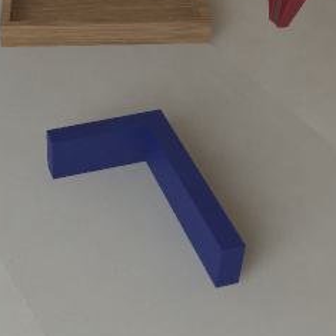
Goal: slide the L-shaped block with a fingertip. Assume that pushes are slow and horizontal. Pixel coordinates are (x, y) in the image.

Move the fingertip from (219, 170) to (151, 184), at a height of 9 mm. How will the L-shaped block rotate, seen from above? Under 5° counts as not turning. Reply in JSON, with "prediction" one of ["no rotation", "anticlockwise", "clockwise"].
{"prediction": "no rotation"}
